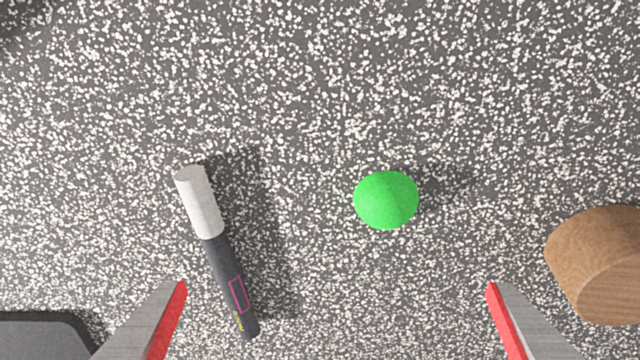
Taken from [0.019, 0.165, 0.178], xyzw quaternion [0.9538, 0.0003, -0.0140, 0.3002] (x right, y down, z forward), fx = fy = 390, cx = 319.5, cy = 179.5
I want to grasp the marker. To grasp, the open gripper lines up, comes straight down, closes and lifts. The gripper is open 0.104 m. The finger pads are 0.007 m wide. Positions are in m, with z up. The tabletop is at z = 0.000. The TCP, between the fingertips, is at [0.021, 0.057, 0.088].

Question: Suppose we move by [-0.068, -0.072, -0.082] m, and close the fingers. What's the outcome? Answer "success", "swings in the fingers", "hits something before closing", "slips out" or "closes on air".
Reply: success

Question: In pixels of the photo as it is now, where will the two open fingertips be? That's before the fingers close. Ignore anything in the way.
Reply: [143, 257] and [306, 257]
